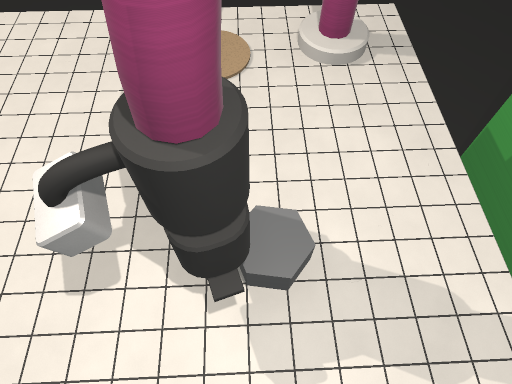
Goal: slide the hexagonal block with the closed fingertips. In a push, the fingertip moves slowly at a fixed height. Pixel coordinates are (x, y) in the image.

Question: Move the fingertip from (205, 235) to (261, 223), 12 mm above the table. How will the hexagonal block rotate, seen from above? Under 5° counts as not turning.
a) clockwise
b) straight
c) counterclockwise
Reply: a
